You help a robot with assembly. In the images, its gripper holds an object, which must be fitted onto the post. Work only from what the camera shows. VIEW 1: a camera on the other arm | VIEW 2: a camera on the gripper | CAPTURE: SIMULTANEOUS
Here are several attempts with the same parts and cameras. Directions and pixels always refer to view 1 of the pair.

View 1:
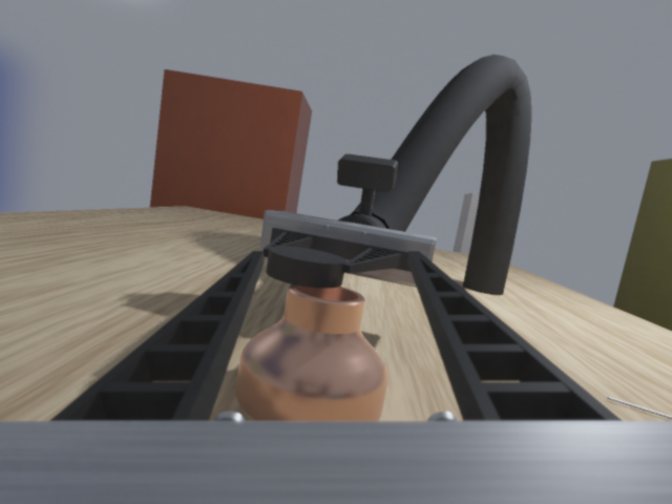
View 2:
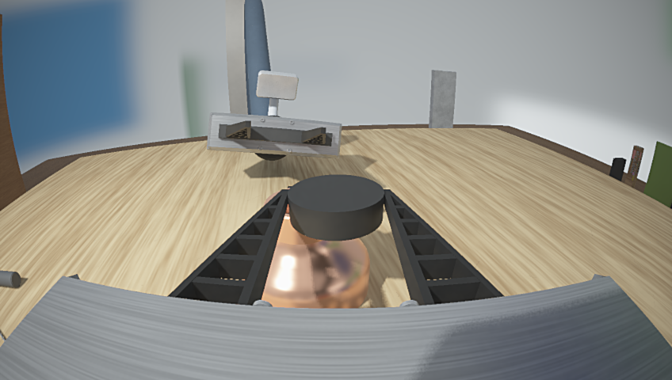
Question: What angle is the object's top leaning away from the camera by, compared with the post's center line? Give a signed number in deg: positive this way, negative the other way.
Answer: -1
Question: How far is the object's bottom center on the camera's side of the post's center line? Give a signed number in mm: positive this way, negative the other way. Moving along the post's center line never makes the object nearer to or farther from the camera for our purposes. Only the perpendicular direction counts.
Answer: -27.7
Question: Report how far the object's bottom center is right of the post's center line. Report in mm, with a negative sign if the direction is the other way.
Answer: -15.4
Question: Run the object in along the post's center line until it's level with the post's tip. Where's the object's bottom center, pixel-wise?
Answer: (304, 278)
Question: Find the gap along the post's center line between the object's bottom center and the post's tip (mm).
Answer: 0.5 mm

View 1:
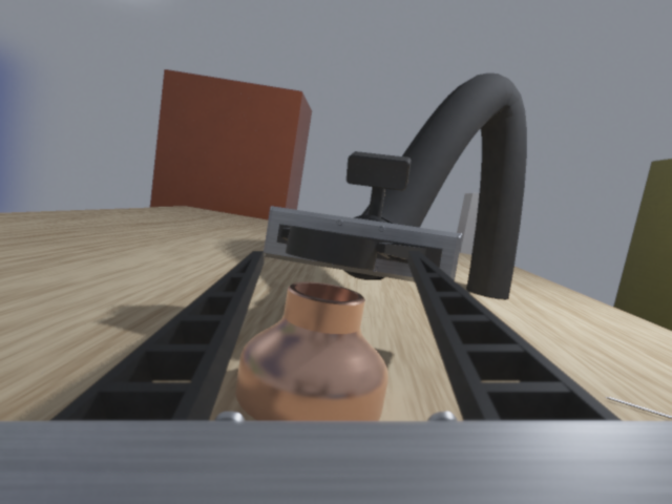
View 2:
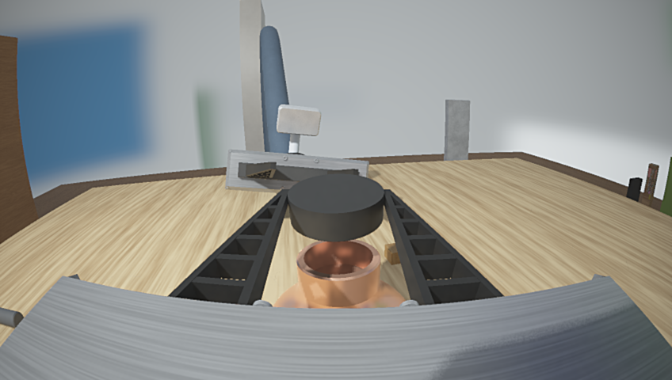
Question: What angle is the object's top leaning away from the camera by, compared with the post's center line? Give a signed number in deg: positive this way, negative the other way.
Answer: 6
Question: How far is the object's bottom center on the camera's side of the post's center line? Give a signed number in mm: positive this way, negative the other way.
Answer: 8.8
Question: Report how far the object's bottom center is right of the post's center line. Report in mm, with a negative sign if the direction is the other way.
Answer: -1.4
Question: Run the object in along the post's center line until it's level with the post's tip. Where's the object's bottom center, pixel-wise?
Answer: (324, 294)
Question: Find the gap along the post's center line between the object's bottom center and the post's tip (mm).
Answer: 19.7 mm

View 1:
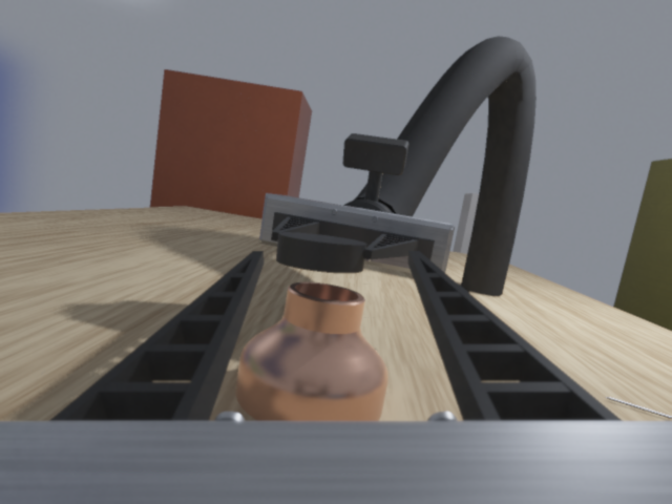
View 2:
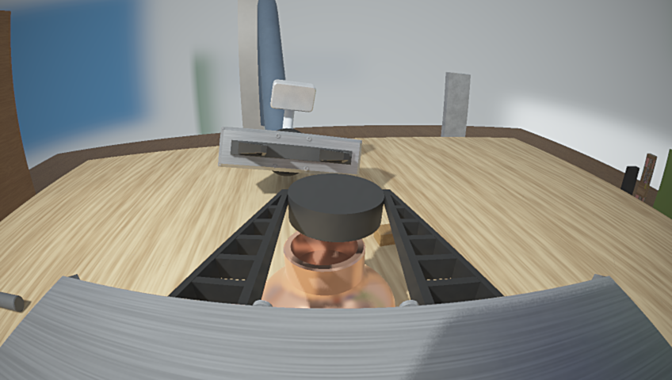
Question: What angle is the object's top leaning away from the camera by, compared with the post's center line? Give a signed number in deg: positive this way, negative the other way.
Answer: 1
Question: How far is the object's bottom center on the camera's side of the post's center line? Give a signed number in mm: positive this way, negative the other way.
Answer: 3.0
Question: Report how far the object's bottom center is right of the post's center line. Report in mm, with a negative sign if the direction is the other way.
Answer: -6.8
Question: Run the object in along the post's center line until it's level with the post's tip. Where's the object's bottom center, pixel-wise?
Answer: (315, 290)
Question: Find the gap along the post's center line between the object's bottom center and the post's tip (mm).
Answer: 15.7 mm
